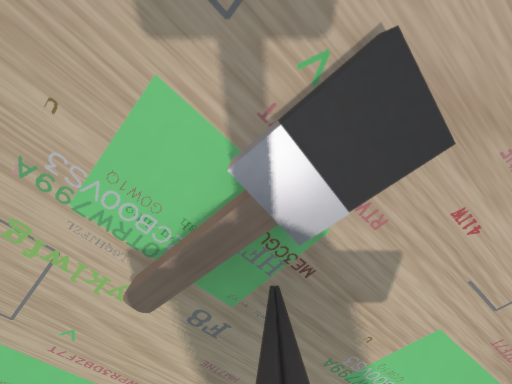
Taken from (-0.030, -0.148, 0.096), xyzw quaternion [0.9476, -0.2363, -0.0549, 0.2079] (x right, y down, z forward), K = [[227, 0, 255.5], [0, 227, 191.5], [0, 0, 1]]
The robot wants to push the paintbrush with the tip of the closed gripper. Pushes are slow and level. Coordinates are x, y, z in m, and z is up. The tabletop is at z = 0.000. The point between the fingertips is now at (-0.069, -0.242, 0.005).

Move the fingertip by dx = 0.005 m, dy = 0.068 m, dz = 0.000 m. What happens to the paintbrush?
It slides, and turns clockwise by about 25° (seen from above).
